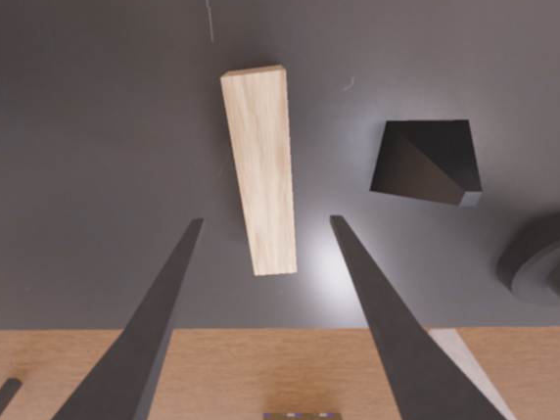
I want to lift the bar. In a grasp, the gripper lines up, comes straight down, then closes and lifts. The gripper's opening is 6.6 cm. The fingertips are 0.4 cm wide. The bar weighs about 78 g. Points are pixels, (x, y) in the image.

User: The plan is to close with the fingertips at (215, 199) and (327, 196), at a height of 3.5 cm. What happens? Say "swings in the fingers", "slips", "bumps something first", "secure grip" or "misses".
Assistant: misses
